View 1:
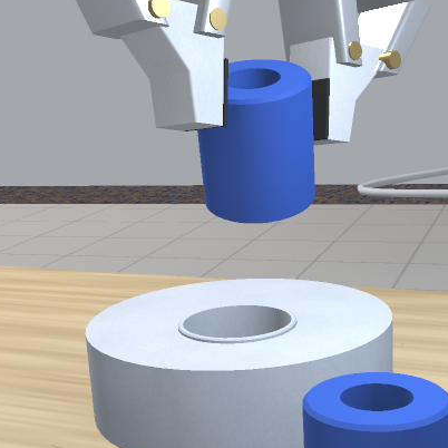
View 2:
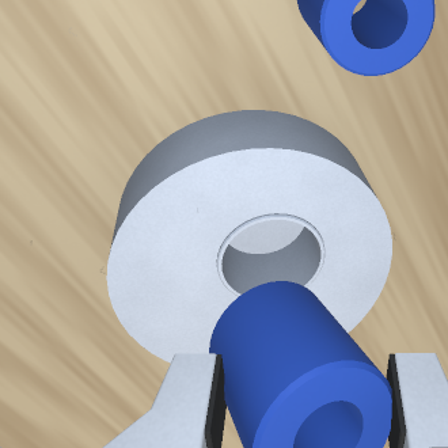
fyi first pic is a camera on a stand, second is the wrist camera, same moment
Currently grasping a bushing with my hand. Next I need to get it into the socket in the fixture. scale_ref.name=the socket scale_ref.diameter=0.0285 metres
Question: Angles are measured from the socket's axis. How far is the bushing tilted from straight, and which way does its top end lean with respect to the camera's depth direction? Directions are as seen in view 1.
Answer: 18 degrees, top end toward the camera
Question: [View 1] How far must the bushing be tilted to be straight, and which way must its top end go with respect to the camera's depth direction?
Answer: 18 degrees, top end away from the camera
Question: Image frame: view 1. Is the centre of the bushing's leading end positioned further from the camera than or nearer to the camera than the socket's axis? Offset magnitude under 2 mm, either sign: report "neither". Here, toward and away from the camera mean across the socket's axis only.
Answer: neither
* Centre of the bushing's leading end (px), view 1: [259, 196]
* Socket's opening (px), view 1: [237, 320]
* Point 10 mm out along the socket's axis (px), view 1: [235, 283]
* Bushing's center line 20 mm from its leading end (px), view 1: [254, 121]
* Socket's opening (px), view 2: [272, 261]
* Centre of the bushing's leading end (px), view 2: [269, 338]
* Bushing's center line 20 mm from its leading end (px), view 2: [305, 396]
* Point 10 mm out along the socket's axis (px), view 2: [277, 285]
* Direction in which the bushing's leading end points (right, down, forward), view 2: [-0.41, -0.19, 0.89]
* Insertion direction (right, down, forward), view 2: [-0.20, -0.43, 0.88]
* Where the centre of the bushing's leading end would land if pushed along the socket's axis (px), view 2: [254, 246]
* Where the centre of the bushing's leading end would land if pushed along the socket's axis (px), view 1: [265, 320]
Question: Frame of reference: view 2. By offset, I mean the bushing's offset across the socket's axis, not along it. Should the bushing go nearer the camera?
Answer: No
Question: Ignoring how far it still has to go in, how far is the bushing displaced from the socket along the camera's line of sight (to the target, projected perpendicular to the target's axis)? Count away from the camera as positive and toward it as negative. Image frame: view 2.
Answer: -6.3 mm
